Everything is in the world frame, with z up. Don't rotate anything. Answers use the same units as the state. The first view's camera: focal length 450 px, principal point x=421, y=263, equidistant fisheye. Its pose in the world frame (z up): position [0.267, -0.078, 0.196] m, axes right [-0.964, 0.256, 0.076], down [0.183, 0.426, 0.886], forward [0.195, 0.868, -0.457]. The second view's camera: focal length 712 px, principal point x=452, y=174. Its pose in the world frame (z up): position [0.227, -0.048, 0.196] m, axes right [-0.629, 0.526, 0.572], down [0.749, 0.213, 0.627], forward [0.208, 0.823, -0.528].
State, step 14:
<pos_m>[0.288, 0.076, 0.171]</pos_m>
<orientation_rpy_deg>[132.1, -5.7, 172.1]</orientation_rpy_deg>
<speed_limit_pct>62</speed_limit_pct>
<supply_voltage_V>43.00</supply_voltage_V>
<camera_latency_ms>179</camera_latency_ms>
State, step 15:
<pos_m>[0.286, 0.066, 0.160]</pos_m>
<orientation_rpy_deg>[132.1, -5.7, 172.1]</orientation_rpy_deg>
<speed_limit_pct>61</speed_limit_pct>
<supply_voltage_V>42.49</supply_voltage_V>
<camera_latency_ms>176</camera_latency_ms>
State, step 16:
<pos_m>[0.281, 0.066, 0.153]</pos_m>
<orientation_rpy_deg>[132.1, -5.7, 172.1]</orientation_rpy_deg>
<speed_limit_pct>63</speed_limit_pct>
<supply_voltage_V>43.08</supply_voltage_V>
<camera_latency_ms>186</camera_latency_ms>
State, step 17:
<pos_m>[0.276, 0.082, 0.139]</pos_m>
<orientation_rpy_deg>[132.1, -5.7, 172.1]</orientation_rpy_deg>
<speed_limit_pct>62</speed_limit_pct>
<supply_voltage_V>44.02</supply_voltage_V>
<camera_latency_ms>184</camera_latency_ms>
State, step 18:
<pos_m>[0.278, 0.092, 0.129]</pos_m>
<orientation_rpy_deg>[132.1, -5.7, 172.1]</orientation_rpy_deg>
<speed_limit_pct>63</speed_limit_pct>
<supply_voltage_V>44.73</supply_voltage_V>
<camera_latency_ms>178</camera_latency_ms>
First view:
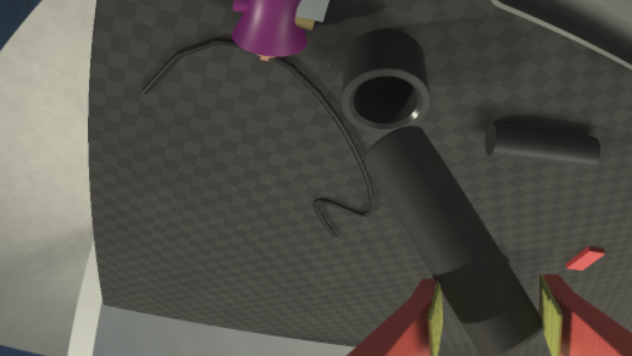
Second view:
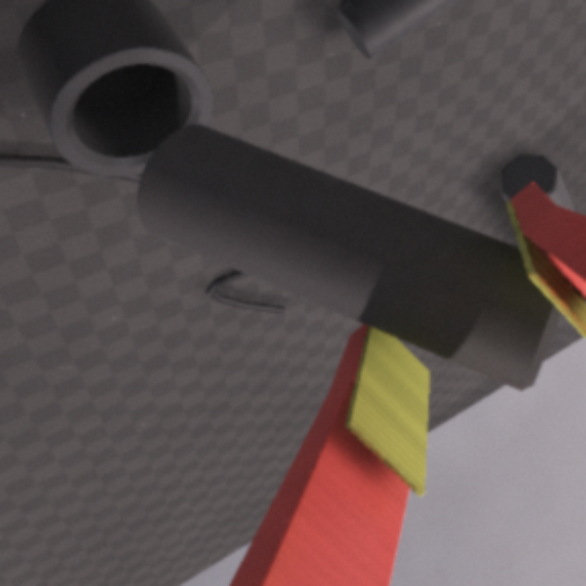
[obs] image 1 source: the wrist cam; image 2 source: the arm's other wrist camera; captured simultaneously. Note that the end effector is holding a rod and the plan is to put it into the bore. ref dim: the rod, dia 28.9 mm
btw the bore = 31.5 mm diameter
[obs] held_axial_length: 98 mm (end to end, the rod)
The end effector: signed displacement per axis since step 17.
[0.002, 0.010, -0.010]

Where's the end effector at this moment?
[0.278, 0.092, 0.129]

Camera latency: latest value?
178 ms
